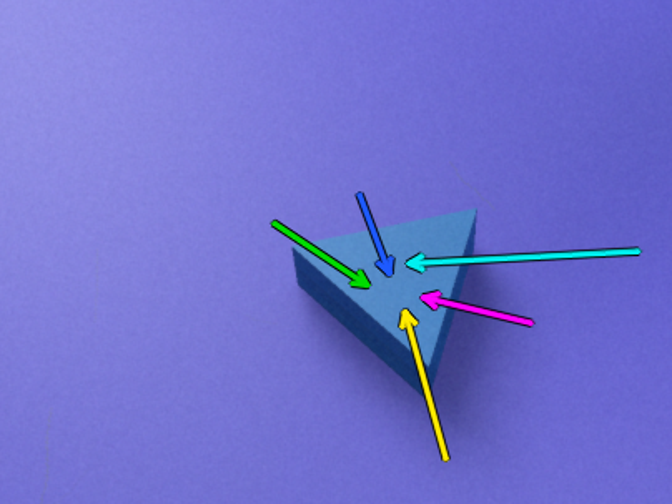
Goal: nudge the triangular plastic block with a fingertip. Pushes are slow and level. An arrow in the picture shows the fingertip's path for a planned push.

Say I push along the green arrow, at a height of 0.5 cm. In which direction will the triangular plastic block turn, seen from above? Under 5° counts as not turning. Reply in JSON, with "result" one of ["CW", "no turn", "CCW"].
{"result": "CCW"}
